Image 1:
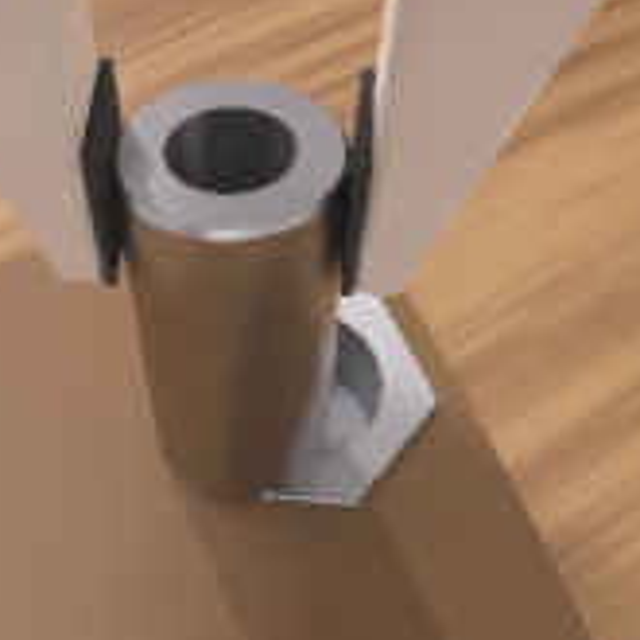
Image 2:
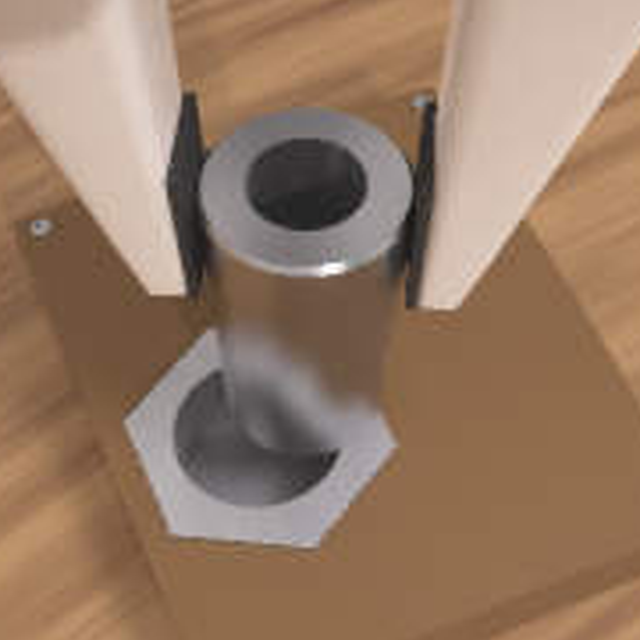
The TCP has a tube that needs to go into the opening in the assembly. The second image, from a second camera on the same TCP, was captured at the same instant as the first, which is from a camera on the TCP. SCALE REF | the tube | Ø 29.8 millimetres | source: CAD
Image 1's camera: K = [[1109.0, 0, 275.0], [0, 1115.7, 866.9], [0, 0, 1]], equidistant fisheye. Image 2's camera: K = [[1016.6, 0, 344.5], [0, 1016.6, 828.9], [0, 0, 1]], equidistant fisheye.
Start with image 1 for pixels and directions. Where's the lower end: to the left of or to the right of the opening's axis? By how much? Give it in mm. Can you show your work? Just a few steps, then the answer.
Lower end at [241, 422], opening at [291, 381]
Gap along the axis ≈ 1.3 mm
Pushed straight in, it lands at [241, 425]
Its miss has a component of 48.3 px to the left
Scale that way ≈ 5.74 px/mm
Offset = 48.3 / 5.74 = 8.4 mm
So: left, 8.4 mm
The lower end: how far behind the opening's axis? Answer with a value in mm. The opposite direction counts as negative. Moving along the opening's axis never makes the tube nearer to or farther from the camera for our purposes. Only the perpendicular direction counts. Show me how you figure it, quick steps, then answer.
Image 1: lower end at [241, 422], opening at [291, 381]
Image 2: lower end at [304, 386], opening at [258, 430]
Let g be the gap along the axis, d the offset away from image 1's camera, and s the offset to the right in image 1
s ≈ -8.4 mm
In image 1 it looks -7.7 mm out along the axis: 0.5 g + 0.87 d + 0.04 s = -7.7
In image 2 it looks 7.4 mm out along the axis: 0.46 g - 0.87 d + 0.15 s = 7.4
Solving: g = 1.3 mm, d = -9.2 mm
So: -9.2
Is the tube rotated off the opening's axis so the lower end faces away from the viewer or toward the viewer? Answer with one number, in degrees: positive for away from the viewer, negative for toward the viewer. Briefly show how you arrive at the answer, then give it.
Lower end at [241, 422]
50 mm back along its center line: [233, 231]
If it were straight, that would be at [239, 252]
The difference has a component of 21.6 px away from the viewer
At about 5.78 px/mm, that's 21.6 / 5.78 = 3.7 mm
Its upper end leans asin(3.7 / 50) = 4° that way, so its lower end points toward the viewer
So: -4
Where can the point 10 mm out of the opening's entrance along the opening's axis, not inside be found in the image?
[293, 353]
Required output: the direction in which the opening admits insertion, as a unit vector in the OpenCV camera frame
[-0.02, 0.08, 1.00]
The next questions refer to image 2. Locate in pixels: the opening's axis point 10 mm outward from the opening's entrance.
[254, 405]
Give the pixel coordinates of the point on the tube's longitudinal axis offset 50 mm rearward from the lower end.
[305, 245]
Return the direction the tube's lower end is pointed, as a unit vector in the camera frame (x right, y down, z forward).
[-0.04, 0.01, 1.00]
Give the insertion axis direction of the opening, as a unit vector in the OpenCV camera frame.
[-0.02, 0.08, 1.00]
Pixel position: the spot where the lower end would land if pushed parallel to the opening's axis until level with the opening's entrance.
[304, 389]
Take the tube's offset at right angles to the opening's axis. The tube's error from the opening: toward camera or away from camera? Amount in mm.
Away from camera, 8.2 mm.
